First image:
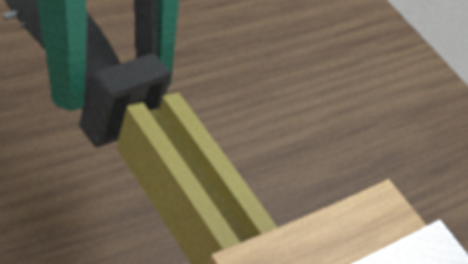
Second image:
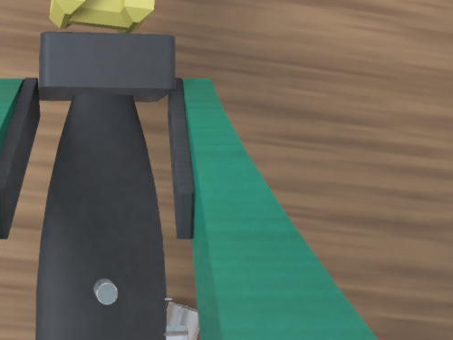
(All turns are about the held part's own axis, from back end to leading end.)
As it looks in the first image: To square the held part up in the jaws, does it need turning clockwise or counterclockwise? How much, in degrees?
clockwise, 8°
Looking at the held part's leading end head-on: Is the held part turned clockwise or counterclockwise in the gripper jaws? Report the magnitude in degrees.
counterclockwise, 8°
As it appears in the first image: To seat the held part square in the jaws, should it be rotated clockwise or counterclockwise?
clockwise
